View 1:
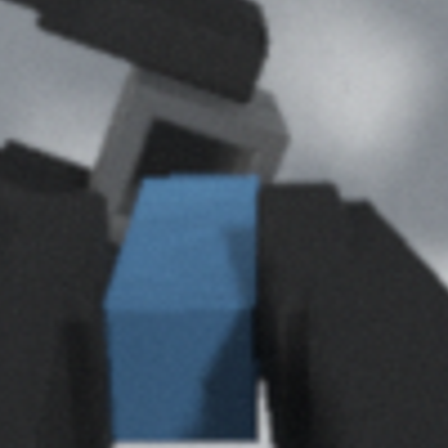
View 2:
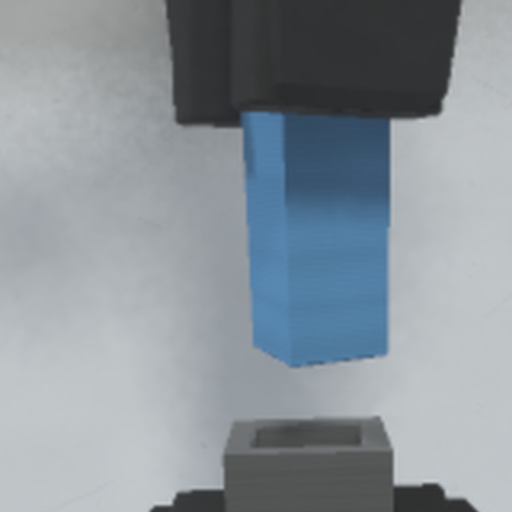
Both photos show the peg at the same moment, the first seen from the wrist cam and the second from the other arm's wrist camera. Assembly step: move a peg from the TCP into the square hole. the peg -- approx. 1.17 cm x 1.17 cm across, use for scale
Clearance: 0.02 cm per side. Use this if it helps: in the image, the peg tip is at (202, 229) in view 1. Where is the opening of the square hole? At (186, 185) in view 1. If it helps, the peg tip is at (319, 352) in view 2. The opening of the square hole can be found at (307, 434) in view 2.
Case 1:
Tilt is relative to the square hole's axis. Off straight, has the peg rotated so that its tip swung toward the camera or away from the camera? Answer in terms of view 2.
Away from the camera
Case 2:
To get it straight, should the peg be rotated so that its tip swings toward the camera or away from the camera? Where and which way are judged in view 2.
Toward the camera
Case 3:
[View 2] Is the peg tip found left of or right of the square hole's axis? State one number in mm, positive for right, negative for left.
1.6
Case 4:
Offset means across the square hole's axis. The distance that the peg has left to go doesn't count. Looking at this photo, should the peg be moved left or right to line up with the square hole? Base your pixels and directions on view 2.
It should be moved left.
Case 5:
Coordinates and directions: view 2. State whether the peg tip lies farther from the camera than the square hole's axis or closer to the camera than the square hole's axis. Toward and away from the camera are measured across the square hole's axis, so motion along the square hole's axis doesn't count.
farther
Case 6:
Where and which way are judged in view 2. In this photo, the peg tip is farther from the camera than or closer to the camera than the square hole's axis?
farther
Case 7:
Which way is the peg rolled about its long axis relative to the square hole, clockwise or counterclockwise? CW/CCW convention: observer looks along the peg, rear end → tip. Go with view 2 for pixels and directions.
counterclockwise
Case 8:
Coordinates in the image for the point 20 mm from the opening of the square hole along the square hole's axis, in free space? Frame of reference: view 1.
(193, 244)
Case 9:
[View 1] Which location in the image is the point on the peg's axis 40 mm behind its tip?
(181, 376)
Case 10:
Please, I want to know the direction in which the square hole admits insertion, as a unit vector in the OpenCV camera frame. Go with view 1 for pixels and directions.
[-0.02, -0.30, 0.95]
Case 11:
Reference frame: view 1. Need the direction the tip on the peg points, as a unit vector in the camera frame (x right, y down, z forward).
[0.06, -0.27, 0.96]
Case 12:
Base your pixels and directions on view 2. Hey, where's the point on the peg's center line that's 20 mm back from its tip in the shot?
(315, 164)
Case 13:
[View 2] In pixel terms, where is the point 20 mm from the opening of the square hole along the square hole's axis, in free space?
(302, 252)
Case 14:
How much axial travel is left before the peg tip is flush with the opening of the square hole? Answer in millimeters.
9.0 mm
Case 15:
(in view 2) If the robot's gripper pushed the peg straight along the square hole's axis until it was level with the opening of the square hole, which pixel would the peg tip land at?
(321, 430)
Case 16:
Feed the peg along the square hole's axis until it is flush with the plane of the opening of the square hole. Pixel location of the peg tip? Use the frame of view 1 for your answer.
(199, 204)
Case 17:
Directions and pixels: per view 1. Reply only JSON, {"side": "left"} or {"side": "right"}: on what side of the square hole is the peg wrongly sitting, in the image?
{"side": "right"}
